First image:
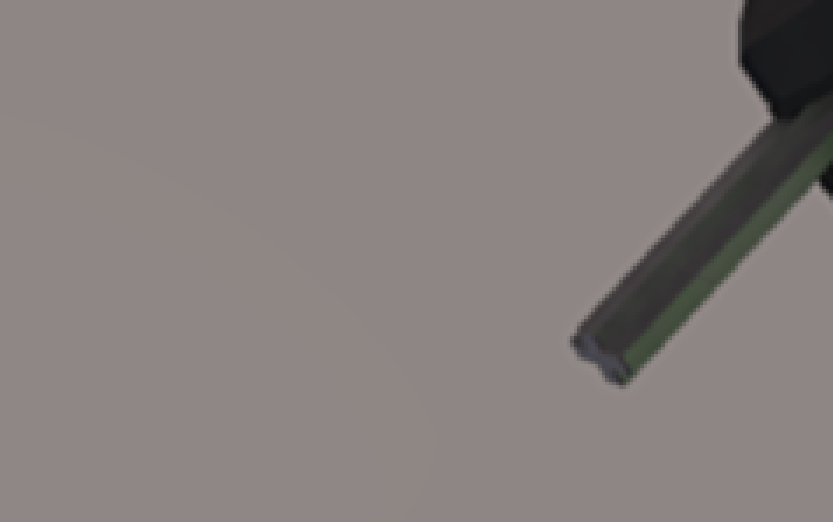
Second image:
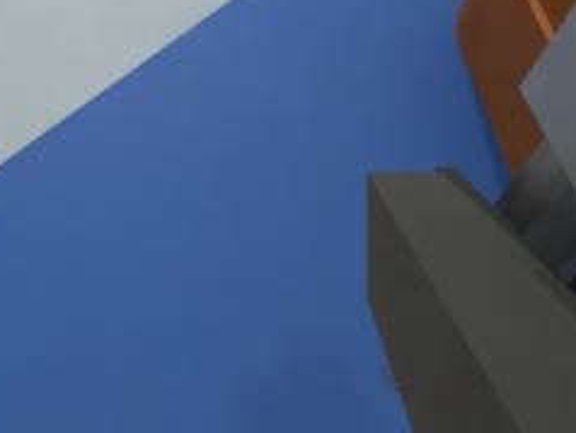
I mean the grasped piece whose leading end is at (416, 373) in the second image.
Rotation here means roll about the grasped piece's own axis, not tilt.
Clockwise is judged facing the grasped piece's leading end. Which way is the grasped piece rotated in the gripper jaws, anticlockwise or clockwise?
Clockwise

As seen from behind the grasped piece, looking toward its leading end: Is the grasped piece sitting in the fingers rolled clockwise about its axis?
No
